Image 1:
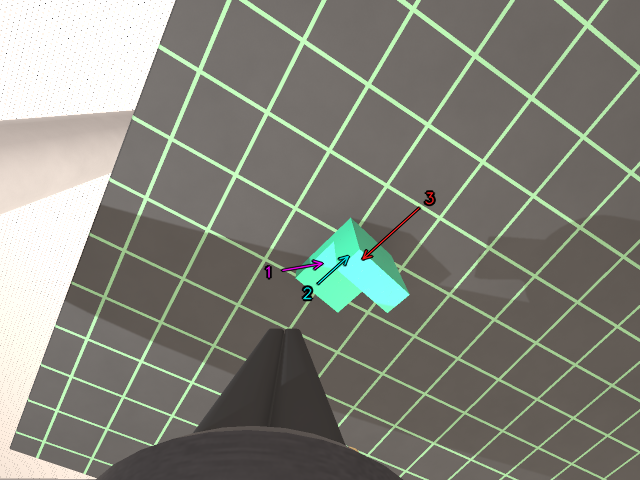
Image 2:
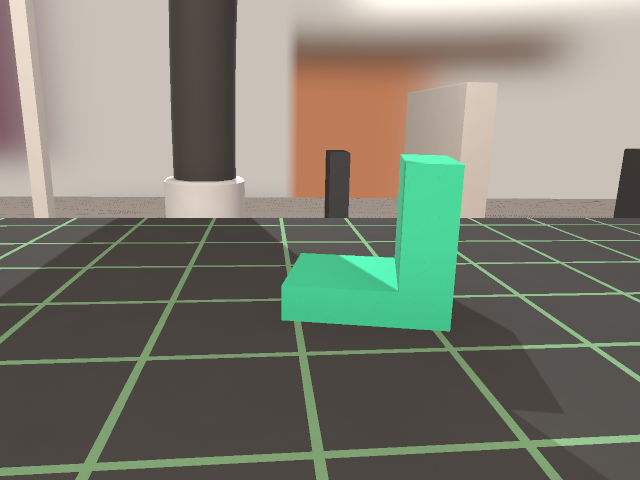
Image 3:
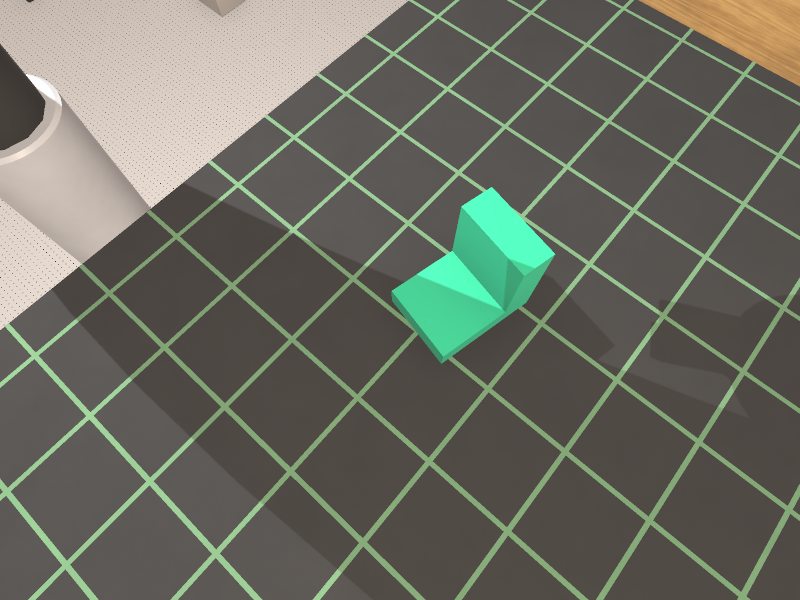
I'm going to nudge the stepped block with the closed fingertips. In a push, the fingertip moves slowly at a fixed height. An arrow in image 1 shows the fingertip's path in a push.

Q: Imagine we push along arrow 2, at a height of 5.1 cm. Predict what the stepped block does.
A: It slides, and turns clockwise by about 30° (seen from above).

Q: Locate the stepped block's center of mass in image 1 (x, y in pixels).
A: [356, 266]
